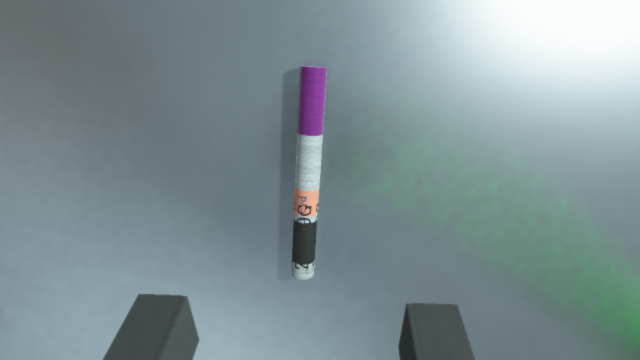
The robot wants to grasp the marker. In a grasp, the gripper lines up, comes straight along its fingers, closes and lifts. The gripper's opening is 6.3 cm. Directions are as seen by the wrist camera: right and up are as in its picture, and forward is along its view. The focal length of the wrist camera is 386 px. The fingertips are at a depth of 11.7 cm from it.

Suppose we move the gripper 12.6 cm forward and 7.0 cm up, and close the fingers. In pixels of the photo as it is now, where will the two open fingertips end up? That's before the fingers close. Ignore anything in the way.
(258, 136) and (358, 138)

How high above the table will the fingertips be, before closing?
0.7 cm

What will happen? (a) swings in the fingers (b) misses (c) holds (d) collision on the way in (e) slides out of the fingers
c
